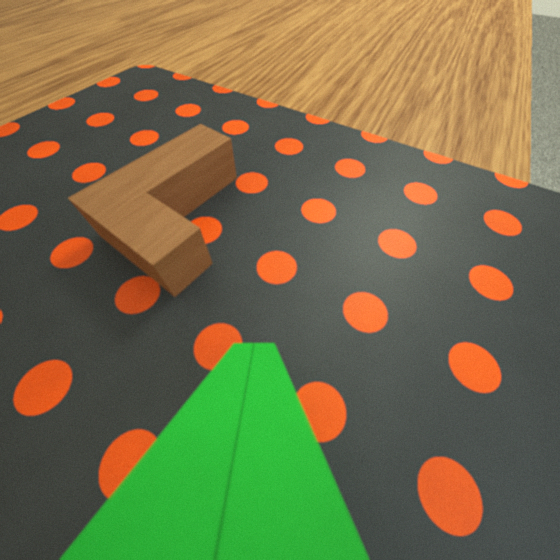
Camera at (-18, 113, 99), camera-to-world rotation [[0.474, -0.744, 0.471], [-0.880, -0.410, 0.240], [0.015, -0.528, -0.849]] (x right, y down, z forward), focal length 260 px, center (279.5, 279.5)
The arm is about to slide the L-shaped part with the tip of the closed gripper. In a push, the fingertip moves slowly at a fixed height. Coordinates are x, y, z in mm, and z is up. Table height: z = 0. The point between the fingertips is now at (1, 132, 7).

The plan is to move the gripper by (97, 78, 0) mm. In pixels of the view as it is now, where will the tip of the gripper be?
(227, 151)

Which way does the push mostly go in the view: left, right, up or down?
up

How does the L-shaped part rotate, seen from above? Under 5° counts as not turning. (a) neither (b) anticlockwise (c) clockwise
b
